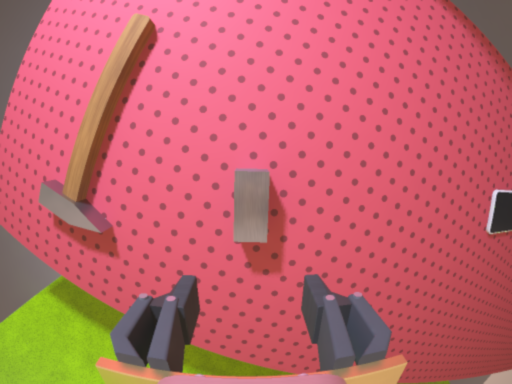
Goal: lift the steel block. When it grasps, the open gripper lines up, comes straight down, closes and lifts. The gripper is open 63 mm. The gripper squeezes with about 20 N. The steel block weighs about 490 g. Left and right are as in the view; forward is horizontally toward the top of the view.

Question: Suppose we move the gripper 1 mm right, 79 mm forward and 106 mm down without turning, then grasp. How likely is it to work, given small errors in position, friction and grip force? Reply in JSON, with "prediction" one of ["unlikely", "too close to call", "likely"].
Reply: {"prediction": "too close to call"}

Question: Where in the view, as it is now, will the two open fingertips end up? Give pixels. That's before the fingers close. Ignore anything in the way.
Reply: [217, 156] and [284, 156]

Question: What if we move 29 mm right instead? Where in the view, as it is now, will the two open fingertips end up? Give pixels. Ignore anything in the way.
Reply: [246, 294] and [346, 289]

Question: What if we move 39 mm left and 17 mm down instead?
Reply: [149, 276] and [239, 281]

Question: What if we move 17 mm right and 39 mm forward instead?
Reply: [223, 235] and [335, 233]
